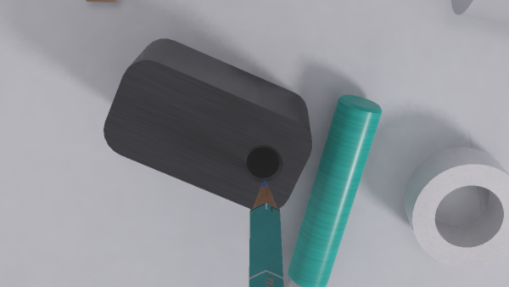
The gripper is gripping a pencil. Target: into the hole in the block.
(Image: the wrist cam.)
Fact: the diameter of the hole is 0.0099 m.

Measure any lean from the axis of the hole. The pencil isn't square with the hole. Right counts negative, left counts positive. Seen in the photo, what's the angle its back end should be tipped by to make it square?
2°
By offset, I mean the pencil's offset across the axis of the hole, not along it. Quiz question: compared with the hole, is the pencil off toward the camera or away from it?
Away from it
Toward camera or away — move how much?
4.9 mm toward the camera.
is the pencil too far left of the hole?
no
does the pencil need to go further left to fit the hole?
yes
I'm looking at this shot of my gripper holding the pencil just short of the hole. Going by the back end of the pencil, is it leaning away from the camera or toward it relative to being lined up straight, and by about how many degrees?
Away from the camera, 10°
